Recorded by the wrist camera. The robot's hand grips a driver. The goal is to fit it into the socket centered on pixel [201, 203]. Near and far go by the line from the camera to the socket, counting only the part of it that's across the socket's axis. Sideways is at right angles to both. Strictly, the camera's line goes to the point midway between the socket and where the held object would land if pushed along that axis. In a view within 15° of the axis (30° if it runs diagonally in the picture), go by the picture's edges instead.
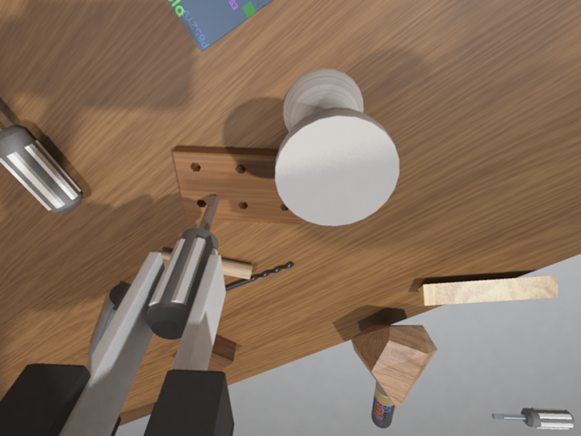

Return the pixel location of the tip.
(214, 199)

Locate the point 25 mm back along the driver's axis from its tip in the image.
(204, 227)

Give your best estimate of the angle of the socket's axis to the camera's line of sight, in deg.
38°

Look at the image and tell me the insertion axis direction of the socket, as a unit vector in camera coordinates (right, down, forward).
[0.03, -0.59, 0.80]

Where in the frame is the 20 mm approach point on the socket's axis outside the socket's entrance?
(191, 225)

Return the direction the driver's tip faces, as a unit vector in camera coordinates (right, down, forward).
[0.00, -0.59, 0.81]

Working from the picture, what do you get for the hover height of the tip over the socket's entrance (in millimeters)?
2.8 mm

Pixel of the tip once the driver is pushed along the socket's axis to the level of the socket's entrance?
(216, 196)

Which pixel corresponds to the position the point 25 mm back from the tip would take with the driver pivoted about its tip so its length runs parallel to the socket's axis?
(203, 228)

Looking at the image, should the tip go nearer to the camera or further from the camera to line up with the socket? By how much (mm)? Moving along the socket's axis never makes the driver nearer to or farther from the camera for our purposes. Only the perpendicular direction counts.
Further, 8.4 mm

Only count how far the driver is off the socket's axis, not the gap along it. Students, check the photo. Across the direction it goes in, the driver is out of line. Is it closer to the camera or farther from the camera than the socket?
Closer

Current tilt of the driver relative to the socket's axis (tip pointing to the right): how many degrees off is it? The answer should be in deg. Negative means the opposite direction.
-1

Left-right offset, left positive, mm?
-5.5 mm

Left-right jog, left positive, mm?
5.5 mm

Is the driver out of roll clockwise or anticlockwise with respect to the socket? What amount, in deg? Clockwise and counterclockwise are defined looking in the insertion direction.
Hard to tell from this view: somewhere between 22° clockwise and 10° anticlockwise. I'd look again from closer, or from another side.

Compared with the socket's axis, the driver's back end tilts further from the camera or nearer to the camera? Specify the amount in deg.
Nearer, 1°
